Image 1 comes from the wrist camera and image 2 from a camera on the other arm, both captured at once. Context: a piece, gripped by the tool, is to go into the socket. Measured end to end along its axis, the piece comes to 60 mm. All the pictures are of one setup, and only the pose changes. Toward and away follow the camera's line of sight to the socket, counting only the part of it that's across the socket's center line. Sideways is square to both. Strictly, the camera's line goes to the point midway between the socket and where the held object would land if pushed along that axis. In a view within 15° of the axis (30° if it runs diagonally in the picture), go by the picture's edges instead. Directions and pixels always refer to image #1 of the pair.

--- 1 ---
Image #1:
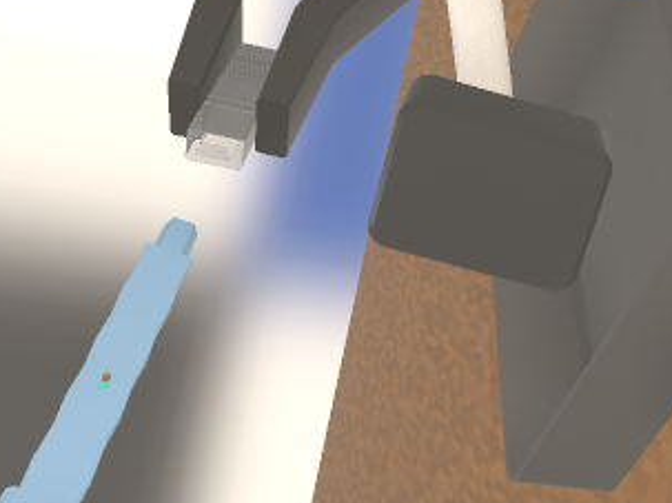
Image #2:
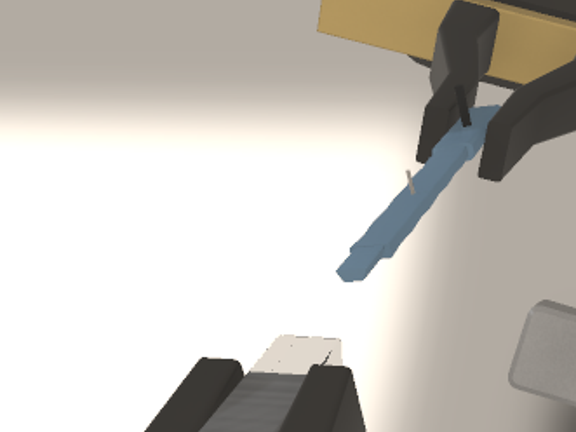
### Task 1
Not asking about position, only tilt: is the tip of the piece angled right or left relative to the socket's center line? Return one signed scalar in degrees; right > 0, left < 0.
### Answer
-1
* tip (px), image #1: [182, 225]
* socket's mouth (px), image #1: [213, 151]

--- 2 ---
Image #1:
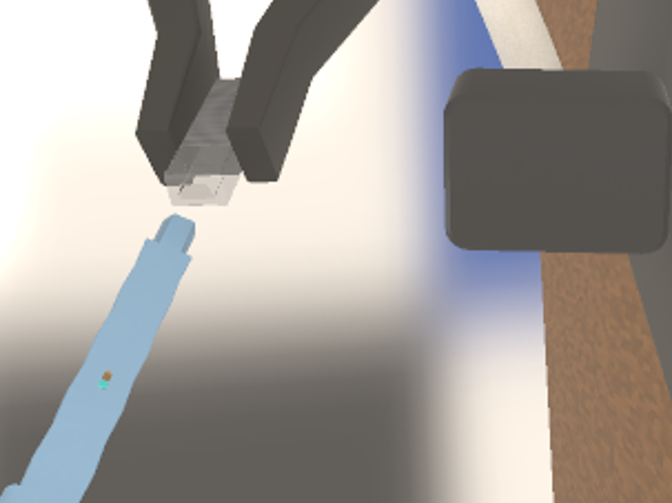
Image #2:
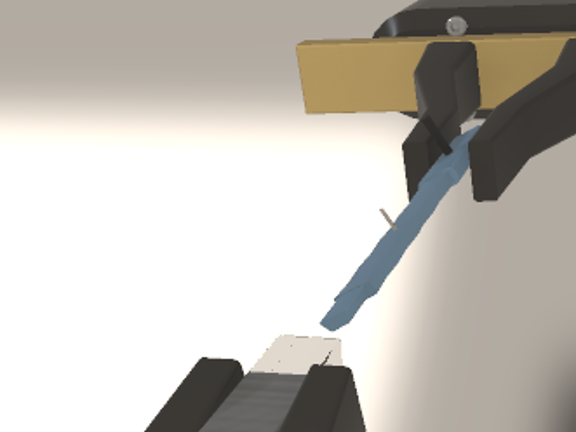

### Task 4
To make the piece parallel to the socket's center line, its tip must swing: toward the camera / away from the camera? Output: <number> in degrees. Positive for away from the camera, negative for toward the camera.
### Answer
0

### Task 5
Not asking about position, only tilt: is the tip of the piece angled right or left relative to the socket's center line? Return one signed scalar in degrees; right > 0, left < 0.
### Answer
0
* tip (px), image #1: [181, 222]
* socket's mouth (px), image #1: [195, 191]

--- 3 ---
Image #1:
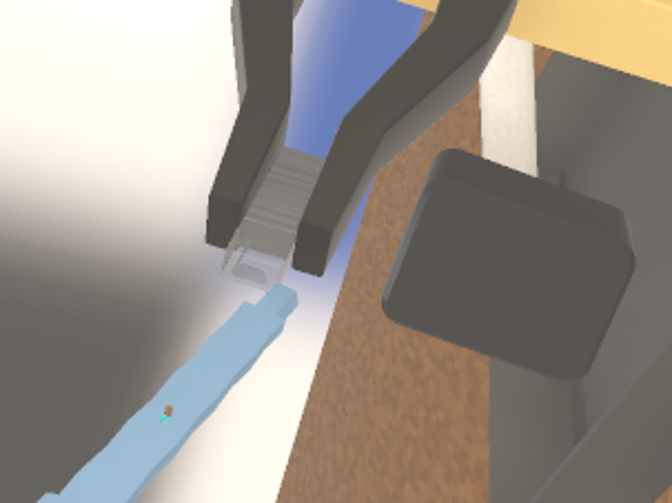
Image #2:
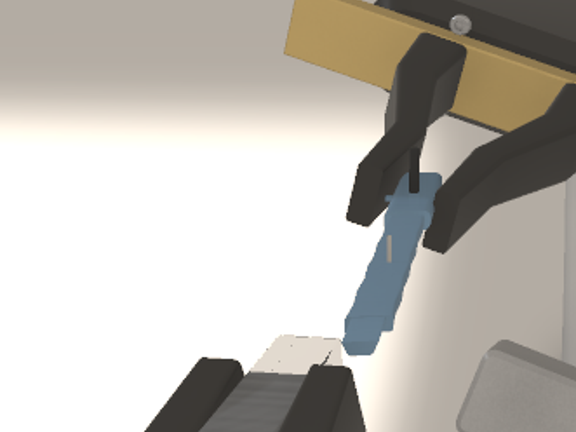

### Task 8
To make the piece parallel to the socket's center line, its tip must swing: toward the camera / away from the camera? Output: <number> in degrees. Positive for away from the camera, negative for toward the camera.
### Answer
-4

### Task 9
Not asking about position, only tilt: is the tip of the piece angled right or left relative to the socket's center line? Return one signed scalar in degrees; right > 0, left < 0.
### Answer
13
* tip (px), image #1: [285, 292]
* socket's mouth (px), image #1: [250, 273]

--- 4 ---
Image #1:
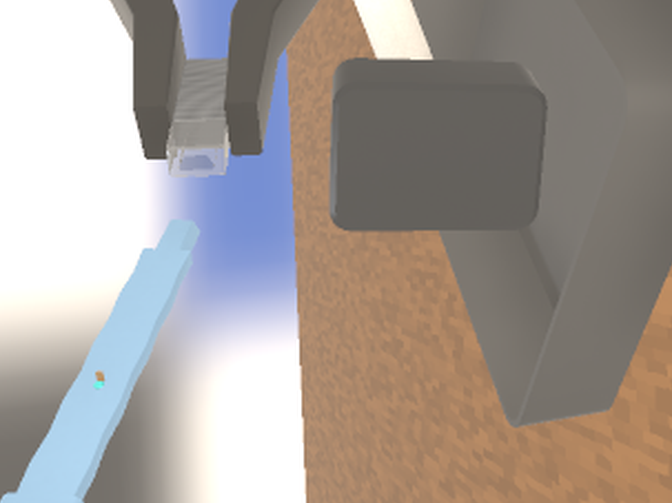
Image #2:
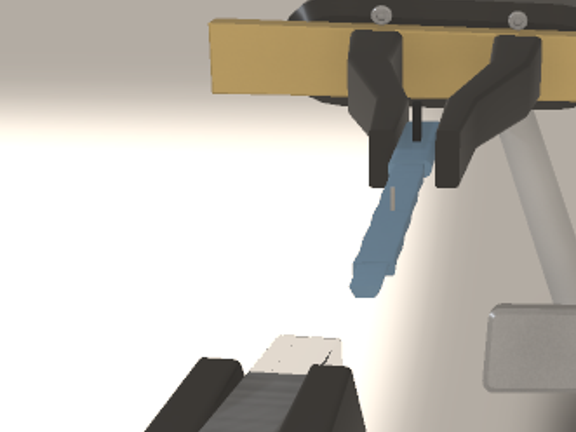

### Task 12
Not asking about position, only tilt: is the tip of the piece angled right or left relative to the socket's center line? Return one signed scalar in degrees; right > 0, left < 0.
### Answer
11
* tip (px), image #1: [182, 225]
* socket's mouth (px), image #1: [196, 162]

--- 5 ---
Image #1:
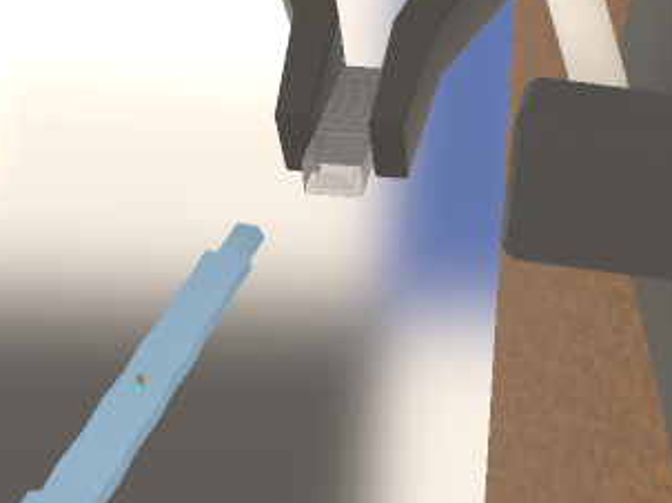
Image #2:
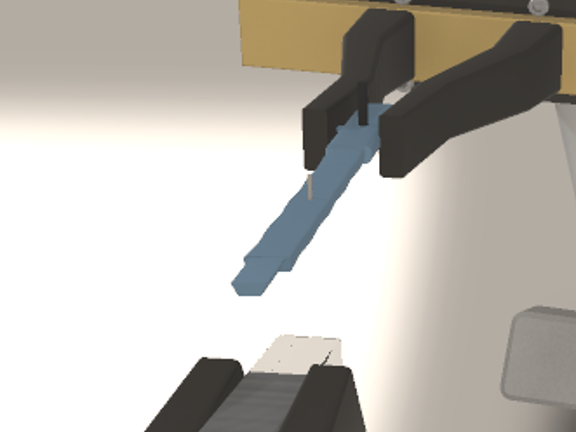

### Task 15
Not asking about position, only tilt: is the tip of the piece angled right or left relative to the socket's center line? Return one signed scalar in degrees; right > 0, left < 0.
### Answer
6
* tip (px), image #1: [248, 229]
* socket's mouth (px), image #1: [331, 181]
